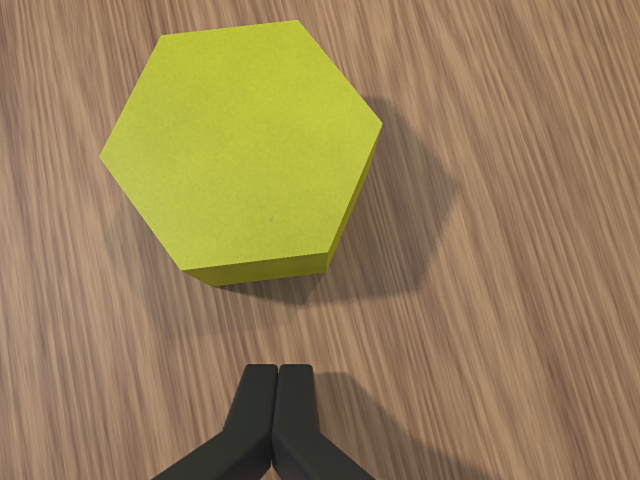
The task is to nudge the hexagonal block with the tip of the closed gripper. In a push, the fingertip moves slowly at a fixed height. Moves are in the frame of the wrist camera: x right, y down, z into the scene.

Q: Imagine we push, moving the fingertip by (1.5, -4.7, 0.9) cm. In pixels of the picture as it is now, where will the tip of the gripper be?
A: (335, 203)

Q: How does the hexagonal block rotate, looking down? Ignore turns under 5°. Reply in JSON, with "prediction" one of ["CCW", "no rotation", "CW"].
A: {"prediction": "CCW"}
